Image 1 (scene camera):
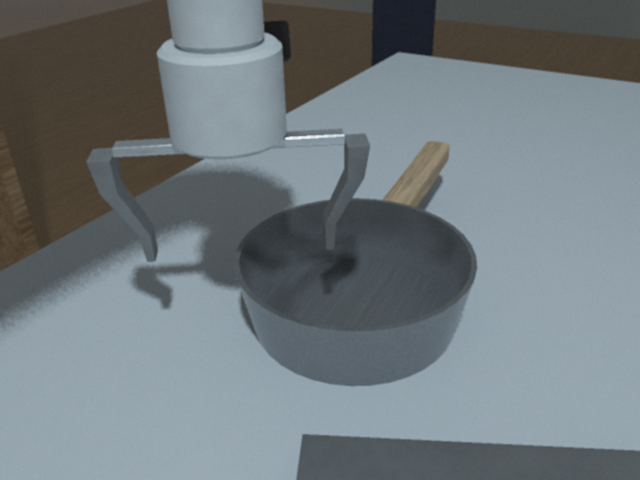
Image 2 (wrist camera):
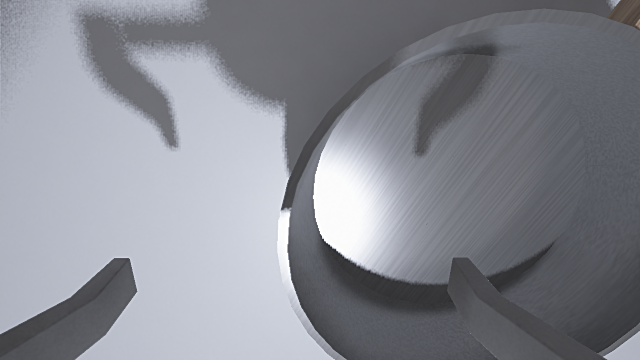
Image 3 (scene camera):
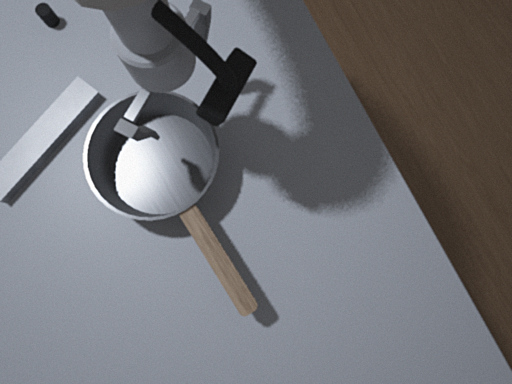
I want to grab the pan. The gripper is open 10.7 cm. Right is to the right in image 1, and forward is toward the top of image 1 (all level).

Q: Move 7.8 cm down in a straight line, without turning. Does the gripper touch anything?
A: Yes.
